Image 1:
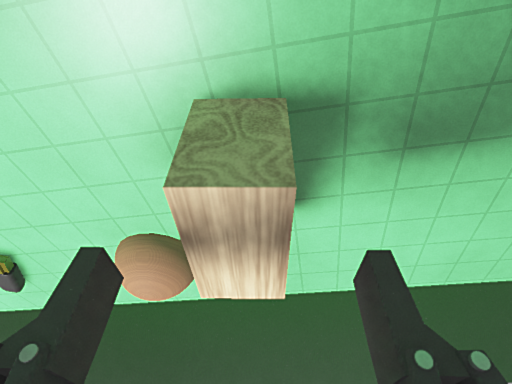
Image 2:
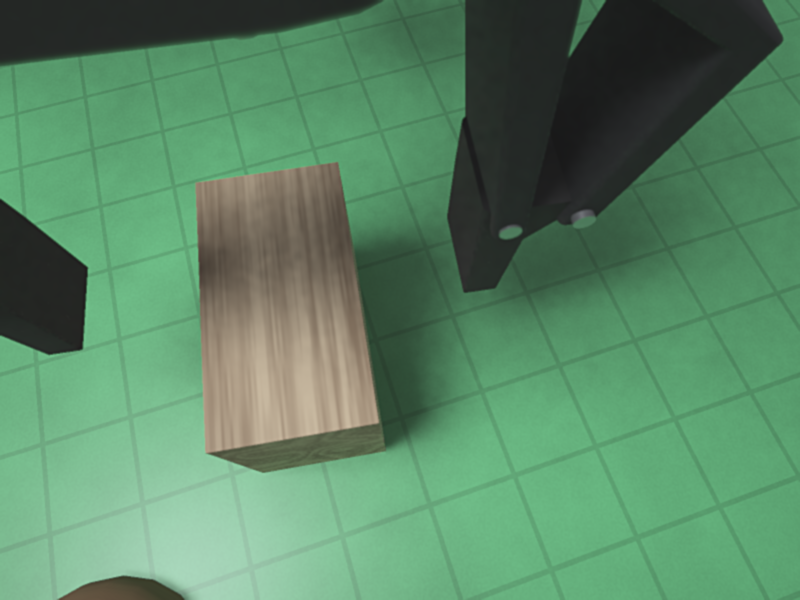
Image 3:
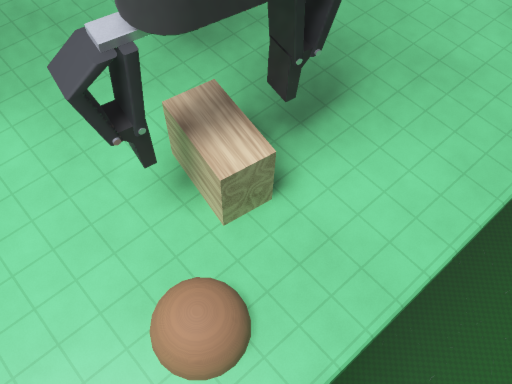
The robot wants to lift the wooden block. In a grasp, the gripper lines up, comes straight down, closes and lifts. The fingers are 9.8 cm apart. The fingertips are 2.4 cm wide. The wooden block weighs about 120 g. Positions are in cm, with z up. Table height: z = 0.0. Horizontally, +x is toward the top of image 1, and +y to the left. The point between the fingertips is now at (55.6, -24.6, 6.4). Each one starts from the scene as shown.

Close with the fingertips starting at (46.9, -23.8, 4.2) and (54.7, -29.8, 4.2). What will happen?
It slips out as the fingers close.

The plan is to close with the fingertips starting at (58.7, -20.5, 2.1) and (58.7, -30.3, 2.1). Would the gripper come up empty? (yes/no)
no

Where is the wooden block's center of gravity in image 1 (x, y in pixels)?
(241, 203)

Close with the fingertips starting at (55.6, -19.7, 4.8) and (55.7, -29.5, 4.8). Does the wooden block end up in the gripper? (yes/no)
yes

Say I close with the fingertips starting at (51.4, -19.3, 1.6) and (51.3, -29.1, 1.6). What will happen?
It's held firmly, and lifts cleanly.

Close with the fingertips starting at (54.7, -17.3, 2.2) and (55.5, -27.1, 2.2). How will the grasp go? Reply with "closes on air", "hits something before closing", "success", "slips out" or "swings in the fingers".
success
